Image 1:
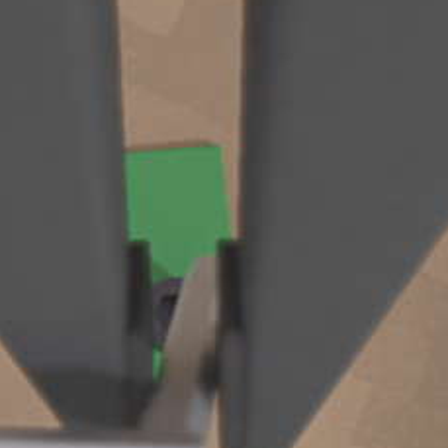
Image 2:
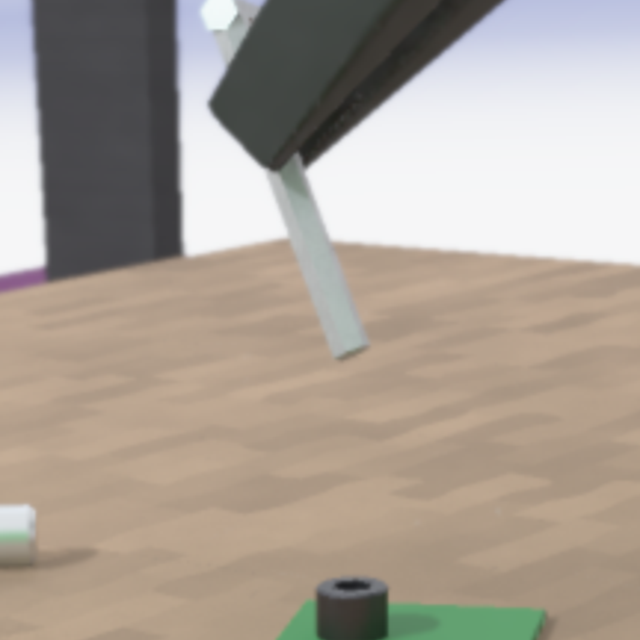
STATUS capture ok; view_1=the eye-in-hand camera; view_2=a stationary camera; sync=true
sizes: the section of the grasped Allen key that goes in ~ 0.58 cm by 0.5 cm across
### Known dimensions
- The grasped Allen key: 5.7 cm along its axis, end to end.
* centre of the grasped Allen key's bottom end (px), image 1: (209, 274)
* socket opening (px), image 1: (175, 312)
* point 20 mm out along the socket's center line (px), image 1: (192, 294)
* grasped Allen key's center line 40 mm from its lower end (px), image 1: (181, 399)
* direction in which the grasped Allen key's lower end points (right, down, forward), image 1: [0.11, -0.30, 0.95]
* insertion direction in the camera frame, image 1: [-0.09, 0.13, 0.99]
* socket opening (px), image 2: (352, 585)
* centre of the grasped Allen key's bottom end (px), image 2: (353, 354)
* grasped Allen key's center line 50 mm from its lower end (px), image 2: (236, 39)
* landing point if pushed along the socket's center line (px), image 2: (353, 585)
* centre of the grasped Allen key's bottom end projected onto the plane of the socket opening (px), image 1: (176, 311)
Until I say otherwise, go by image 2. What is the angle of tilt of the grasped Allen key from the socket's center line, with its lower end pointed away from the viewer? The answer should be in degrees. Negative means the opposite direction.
-20
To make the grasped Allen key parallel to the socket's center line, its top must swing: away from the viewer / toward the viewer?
toward
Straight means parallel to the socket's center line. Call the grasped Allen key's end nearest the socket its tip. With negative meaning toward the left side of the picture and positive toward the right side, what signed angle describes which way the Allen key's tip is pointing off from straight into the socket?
+20°
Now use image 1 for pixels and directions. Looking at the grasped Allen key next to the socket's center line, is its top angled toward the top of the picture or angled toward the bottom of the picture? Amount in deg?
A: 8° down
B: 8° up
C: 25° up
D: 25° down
D
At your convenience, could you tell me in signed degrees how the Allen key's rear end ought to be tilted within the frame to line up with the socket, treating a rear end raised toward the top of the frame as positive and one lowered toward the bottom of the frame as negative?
+25°
